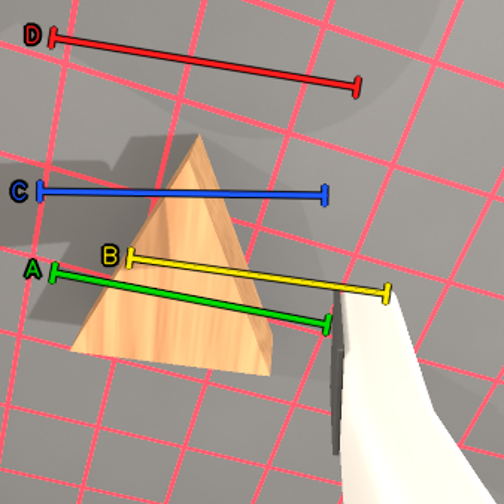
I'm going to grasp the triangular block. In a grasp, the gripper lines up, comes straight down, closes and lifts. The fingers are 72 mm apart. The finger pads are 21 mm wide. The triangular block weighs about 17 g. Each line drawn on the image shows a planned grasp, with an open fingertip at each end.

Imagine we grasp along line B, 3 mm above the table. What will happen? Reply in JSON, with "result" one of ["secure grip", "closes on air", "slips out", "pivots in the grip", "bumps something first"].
{"result": "bumps something first"}
